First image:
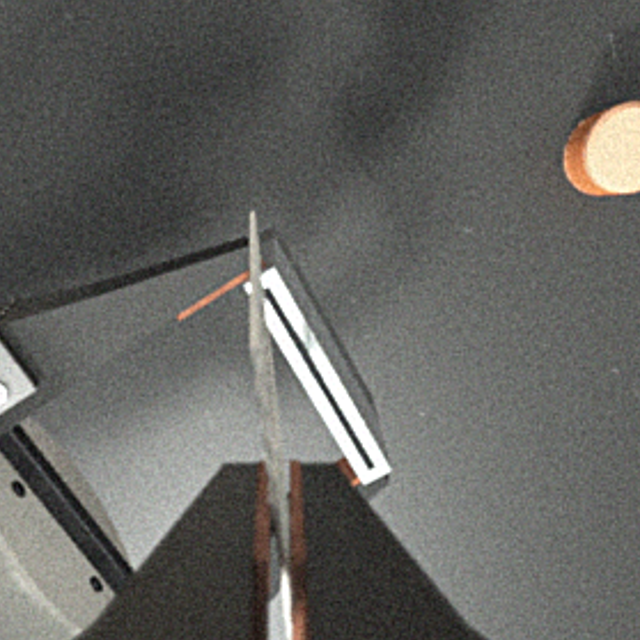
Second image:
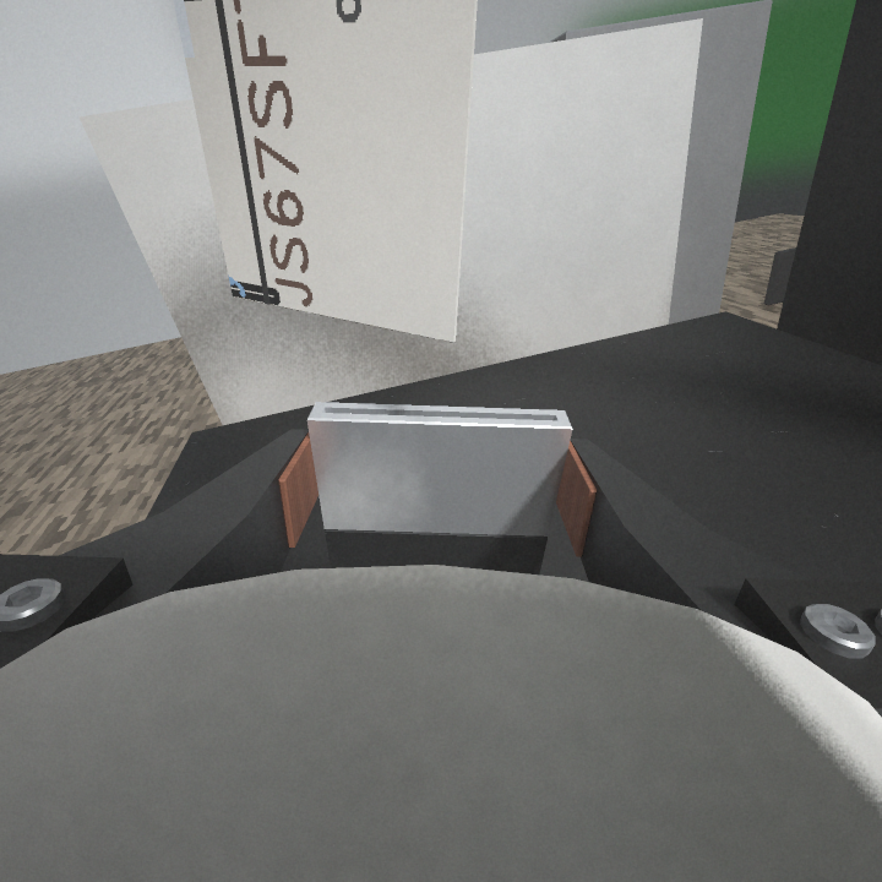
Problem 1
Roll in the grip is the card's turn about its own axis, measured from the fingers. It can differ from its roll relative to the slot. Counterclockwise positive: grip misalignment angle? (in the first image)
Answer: +6°
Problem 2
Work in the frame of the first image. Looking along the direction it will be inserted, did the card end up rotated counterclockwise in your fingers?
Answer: Yes
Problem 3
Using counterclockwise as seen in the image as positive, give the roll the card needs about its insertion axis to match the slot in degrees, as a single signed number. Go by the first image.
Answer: 24
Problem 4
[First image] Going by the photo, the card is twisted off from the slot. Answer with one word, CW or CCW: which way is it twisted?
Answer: CW
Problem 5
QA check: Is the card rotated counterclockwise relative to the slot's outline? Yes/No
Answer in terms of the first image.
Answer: No
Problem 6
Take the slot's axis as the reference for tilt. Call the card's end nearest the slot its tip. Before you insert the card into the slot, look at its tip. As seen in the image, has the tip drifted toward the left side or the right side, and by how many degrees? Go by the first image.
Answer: The left side, 2 degrees
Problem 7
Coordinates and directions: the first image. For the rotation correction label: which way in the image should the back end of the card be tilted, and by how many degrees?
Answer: Left, 2°
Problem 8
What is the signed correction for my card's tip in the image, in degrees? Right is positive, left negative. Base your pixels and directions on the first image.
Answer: 2°
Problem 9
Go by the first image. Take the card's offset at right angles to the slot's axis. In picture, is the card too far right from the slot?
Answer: No
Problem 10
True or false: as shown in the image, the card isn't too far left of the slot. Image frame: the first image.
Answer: False
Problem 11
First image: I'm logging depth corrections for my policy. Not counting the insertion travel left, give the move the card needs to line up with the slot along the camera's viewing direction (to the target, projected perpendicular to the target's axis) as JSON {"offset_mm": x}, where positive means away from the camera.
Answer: {"offset_mm": 19.2}
